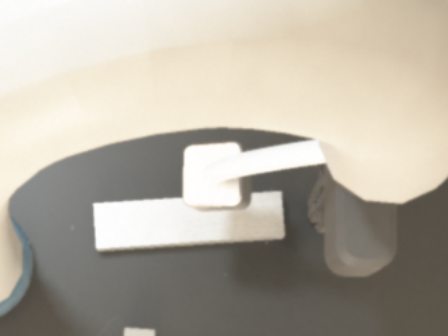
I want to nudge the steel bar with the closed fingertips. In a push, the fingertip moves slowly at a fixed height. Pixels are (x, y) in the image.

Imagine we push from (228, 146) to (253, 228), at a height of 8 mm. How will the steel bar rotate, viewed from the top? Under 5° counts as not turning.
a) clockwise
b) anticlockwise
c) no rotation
a
